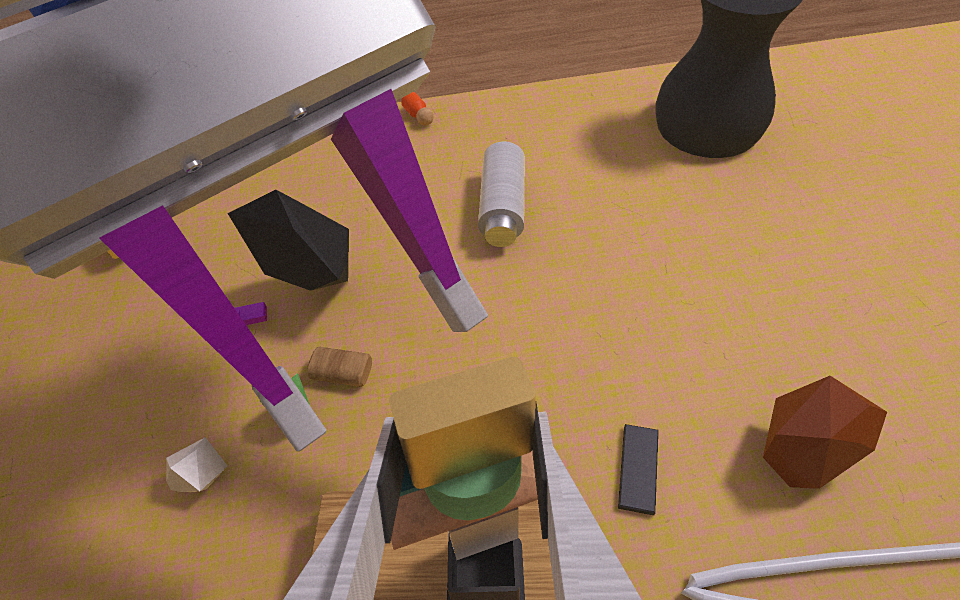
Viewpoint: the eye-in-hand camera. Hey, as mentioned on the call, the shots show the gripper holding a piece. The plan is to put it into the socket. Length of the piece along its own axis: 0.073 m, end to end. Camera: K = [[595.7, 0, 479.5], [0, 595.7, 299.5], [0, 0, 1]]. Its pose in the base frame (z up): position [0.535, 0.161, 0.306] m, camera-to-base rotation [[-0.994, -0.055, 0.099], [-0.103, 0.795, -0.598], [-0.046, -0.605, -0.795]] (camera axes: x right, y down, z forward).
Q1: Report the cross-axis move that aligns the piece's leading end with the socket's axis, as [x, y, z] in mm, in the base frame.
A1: [-1.1, 3.4, 0.3]
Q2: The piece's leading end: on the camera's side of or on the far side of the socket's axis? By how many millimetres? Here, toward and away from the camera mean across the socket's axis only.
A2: Far side, 3.6 mm
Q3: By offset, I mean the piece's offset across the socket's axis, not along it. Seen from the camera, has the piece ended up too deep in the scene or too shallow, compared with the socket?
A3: Too deep
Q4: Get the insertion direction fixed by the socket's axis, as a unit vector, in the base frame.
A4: [-0.01, 0.08, -1.00]
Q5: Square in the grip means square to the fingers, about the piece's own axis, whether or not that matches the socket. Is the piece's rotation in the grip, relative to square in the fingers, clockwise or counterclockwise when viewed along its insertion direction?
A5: Counterclockwise
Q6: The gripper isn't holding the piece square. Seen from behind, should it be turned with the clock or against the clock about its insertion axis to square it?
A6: It should be turned with the clock.
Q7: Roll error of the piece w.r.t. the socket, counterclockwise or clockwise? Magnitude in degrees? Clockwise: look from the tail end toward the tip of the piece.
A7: Counterclockwise, 17.8°
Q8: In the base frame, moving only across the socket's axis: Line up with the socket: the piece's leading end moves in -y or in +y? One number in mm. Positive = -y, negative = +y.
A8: -3.4
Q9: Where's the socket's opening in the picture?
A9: (483, 554)
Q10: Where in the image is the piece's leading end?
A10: (477, 519)
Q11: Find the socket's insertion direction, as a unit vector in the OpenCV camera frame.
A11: [0.05, 0.67, 0.74]
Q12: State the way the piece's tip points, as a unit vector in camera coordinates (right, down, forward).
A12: [0.05, 0.67, 0.74]
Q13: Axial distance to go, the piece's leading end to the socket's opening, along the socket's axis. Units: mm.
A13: 21.2 mm
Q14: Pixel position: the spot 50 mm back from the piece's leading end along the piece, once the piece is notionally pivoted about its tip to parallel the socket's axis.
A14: (468, 444)
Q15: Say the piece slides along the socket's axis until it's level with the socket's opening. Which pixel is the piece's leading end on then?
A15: (480, 543)
